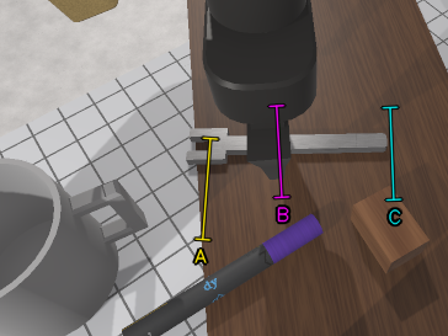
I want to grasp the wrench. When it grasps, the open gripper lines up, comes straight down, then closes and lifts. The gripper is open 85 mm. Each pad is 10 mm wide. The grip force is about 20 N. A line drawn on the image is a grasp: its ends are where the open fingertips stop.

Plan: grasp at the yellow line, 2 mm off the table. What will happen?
A finger hits the wrench on the way in.
